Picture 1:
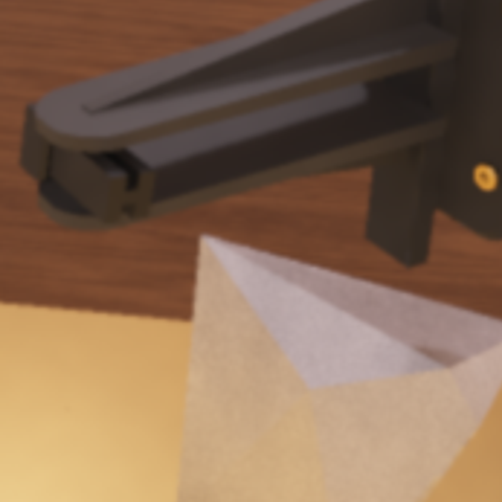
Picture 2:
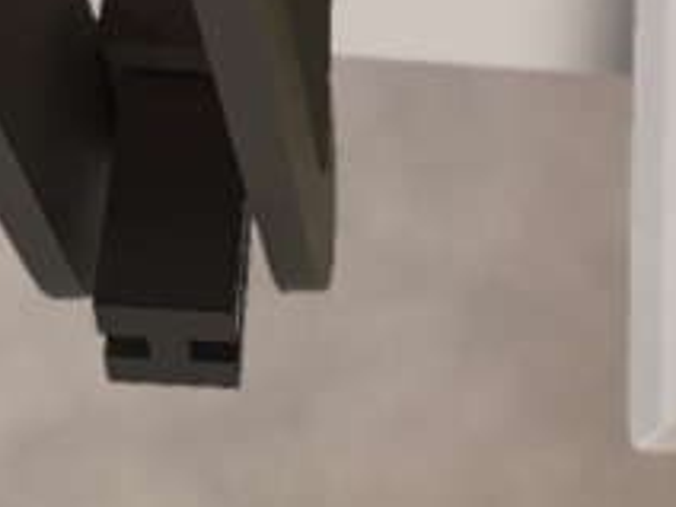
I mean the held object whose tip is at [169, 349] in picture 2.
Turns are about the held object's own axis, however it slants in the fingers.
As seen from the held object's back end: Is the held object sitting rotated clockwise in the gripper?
no
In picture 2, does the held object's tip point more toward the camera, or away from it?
toward
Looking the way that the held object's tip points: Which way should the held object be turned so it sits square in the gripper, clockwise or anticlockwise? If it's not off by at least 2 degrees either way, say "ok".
clockwise
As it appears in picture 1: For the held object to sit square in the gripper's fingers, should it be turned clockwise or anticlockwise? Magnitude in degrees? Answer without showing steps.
9 degrees anticlockwise
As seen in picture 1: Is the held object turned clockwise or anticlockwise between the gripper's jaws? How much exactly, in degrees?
9 degrees clockwise
